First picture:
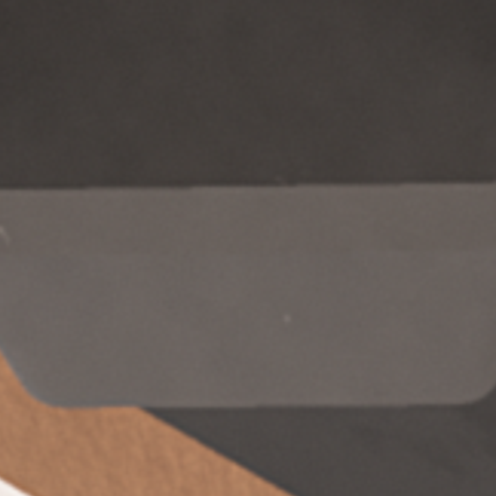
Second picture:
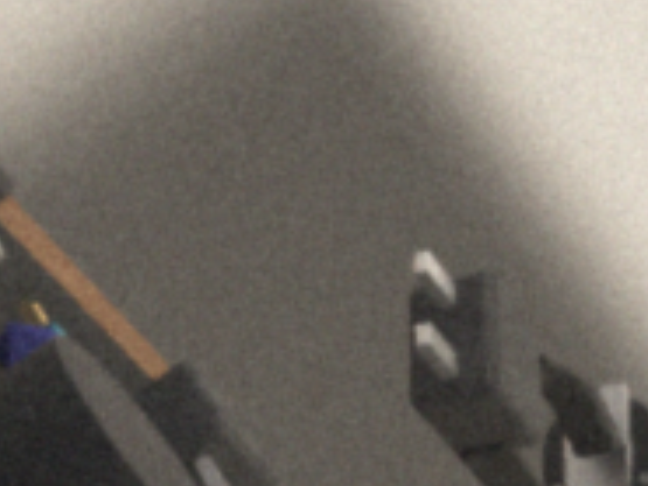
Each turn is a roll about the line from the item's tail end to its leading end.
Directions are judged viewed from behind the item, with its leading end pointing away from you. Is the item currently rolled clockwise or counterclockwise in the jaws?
clockwise
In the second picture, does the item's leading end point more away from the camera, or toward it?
toward
